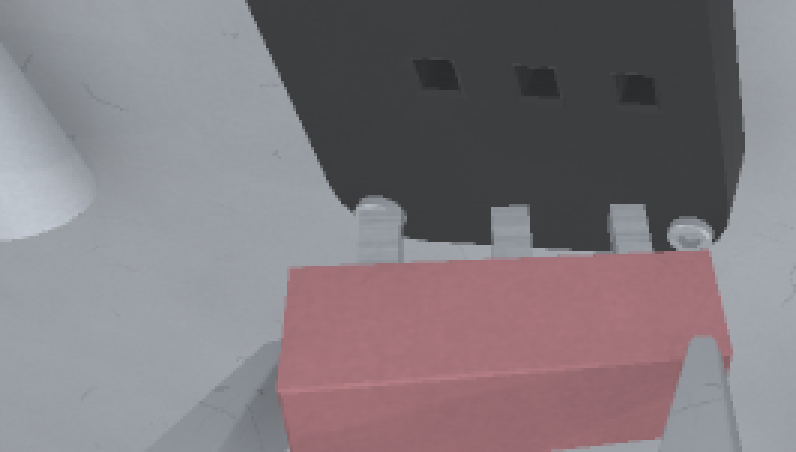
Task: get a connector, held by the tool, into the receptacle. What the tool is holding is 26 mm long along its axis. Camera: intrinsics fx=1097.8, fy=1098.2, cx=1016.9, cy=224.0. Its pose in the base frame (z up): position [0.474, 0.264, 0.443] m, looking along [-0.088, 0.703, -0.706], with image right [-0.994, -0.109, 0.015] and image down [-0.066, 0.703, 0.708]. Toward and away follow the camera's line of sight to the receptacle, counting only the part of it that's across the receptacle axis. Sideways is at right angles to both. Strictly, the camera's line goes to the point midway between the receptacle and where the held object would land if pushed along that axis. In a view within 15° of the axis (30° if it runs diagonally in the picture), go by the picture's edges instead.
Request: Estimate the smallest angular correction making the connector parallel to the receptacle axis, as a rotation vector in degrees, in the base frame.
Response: [1, 19, 0]
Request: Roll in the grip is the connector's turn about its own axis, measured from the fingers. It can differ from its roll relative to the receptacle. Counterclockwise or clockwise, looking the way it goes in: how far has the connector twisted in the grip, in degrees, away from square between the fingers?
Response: clockwise, 18 degrees
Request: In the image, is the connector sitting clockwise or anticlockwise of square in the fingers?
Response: clockwise
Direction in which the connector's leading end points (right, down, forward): [-0.34, -0.70, 0.63]
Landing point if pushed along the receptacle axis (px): [569, 81]
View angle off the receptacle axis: 43 degrees
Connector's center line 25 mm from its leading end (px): [522, 403]
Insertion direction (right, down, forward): [-0.02, -0.71, 0.71]
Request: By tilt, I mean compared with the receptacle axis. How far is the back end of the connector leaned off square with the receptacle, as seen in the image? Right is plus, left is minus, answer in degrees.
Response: 17°
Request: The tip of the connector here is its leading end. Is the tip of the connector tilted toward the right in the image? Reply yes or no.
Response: no
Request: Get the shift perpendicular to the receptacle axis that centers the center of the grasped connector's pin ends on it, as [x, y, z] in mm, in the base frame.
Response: [4.3, 1.1, 0.0]
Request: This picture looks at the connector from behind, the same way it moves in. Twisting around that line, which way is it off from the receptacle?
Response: Clockwise.
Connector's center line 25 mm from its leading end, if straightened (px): [425, 409]
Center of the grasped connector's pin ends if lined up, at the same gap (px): [470, 222]
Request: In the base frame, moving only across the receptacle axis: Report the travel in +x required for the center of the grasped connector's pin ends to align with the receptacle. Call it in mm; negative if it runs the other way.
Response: 4.3
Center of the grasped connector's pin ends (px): [509, 217]
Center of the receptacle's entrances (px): [535, 85]
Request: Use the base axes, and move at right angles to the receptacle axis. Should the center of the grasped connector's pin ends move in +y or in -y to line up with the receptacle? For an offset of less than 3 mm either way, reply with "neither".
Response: neither
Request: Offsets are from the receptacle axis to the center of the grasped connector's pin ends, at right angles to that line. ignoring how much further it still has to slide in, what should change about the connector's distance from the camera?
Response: make it farther
